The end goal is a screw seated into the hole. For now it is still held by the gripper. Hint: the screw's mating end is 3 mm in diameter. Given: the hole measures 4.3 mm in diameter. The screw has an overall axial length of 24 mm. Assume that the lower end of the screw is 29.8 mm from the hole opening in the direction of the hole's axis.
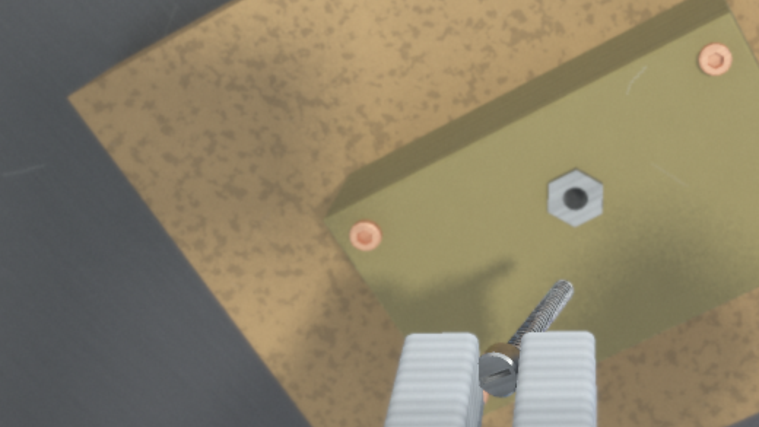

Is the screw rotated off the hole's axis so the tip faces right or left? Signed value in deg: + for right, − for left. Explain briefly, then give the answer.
Tip at (564, 288)
20 mm back along its center line: (509, 359)
If it were straight, that would be at (557, 377)
The difference has a component of 48.8 px left
At about 8.37 px/mm, that's 48.8 / 8.37 = 5.8 mm
Its rear end leans asin(5.8 / 20) = 17° that way, so its tip points right
So: 17
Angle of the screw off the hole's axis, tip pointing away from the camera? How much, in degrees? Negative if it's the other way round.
4
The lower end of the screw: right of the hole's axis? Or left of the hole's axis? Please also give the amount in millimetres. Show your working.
Tip at (564, 288), hole at (575, 198)
Gap along the axis ≈ 29.8 mm
Pushed straight in, it lands at (571, 194)
Its miss has a component of 3.8 px left
Scale that way ≈ 6.0 px/mm
Offset = 3.8 / 6.0 = 0.6 mm
So: Left, 0.6 mm
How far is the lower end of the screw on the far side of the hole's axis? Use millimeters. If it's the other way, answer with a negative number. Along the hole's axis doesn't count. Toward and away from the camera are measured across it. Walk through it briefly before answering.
Tip at (564, 288), hole at (575, 198)
Gap along the axis ≈ 29.8 mm
Pushed straight in, it lands at (571, 194)
Its miss has a component of 3.8 px toward the camera
Scale that way ≈ 5.45 px/mm
Offset = 3.8 / 5.45 = 0.7 mm
So: -0.7
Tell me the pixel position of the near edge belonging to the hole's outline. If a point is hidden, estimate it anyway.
(576, 187)
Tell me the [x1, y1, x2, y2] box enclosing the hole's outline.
[562, 187, 588, 210]
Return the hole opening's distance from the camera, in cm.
17.1 cm
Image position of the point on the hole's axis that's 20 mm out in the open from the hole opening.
(571, 258)
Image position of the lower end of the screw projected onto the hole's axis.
(568, 293)
